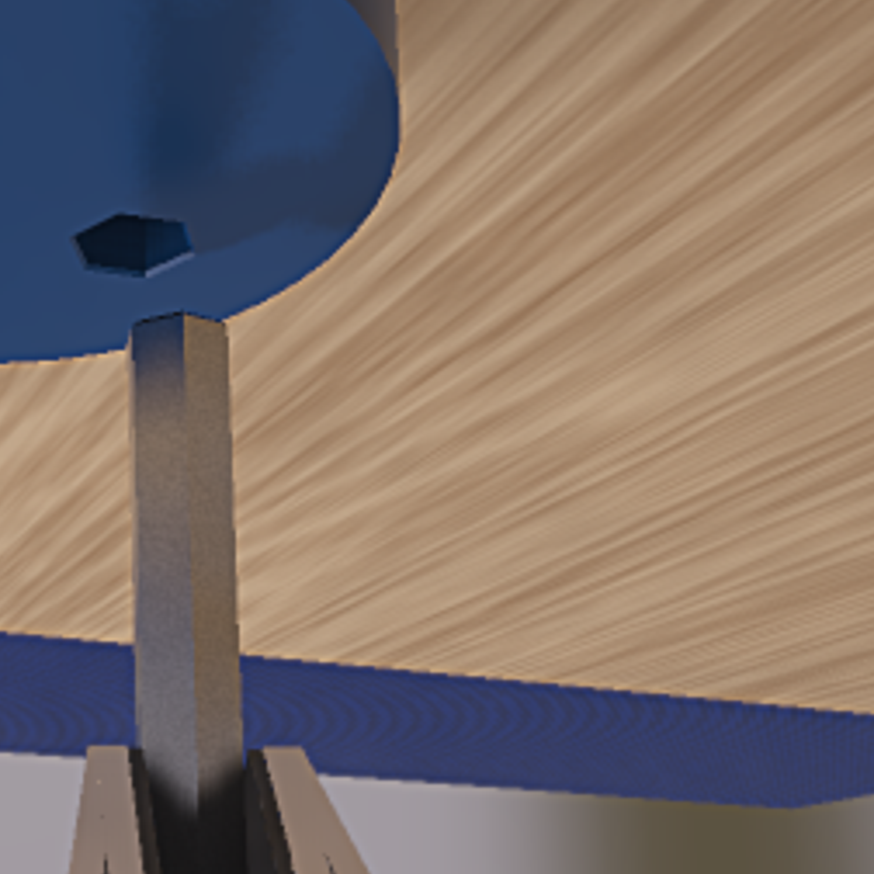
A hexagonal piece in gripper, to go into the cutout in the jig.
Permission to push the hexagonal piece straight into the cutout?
No. Tilt the hexagonal piece's tail end 4 deg toward the viewer, pivoting on its tip. Roll it 17 deg anticlockwise, as seen from its tail end. Move the hexagonal piece 4.7 mm to the left and 0.8 mm away from the viewer. Then guide it straight in.

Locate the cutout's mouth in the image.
[133, 247]

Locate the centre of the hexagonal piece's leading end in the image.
[176, 329]

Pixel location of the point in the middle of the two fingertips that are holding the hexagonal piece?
[189, 803]

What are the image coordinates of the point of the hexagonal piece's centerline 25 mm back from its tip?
[182, 549]

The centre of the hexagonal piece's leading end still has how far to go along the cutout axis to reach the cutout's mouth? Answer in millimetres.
10.7 mm

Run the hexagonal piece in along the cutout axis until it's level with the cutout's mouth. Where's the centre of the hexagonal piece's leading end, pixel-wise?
[175, 241]

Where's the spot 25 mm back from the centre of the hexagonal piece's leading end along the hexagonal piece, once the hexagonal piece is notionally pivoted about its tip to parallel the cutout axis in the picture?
[178, 544]

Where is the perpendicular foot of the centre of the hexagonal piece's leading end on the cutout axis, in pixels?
[133, 334]
